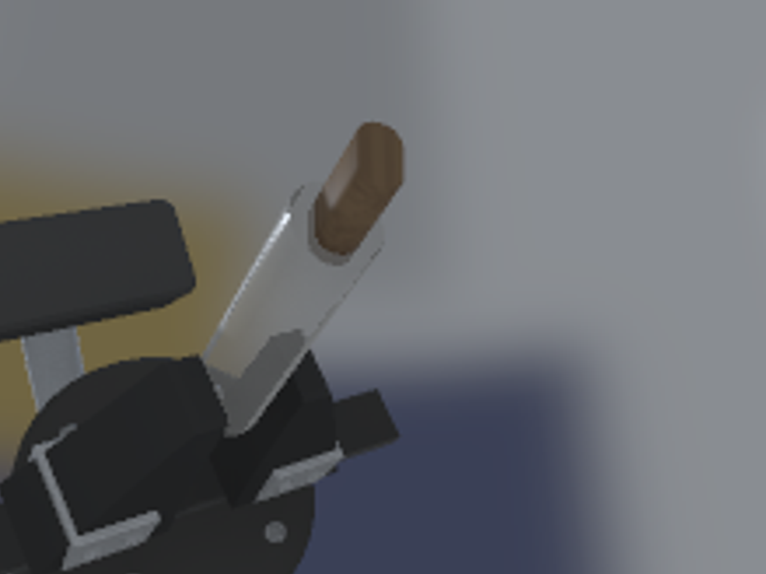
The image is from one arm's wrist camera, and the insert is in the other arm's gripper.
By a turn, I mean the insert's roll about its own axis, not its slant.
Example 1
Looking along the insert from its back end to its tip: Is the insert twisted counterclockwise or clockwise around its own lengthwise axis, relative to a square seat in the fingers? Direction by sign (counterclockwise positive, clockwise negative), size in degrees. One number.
25.5
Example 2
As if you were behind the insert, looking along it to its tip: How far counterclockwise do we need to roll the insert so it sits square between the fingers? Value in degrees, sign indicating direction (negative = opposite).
-25.5
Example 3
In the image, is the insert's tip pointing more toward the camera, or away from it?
Toward
